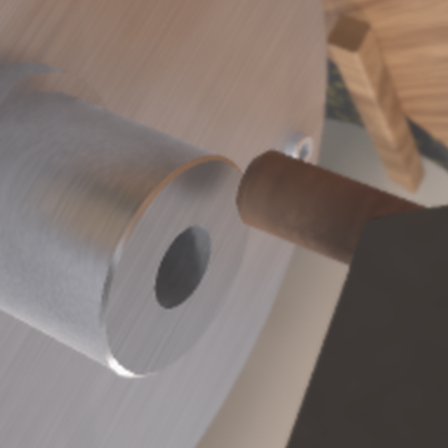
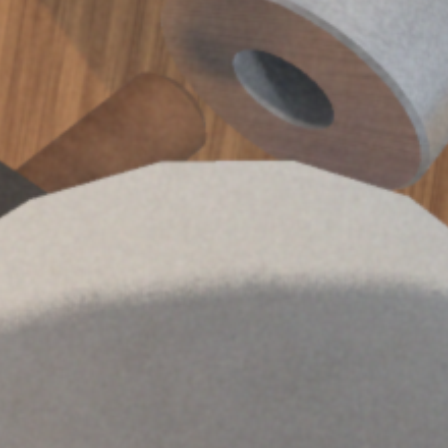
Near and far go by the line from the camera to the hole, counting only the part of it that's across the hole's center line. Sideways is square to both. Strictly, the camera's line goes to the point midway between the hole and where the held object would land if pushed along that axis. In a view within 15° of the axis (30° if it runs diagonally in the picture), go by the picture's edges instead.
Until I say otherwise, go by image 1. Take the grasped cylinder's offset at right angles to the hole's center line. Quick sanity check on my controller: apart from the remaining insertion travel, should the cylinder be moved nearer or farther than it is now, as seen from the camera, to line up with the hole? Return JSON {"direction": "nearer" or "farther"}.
{"direction": "nearer"}
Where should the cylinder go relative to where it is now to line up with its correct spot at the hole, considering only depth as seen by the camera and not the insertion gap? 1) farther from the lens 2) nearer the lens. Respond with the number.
2
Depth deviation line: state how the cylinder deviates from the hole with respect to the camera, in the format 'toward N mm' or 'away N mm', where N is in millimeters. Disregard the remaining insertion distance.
away 0.8 mm
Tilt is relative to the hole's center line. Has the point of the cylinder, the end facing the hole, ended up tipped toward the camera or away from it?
Toward the camera
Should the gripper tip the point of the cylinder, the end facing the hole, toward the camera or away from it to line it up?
Away from it
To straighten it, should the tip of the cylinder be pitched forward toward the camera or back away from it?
The tip should be pitched back away from the camera.
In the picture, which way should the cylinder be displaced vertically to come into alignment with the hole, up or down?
Down
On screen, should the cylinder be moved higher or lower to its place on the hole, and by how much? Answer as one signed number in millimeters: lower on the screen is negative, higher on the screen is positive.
-9.4 mm
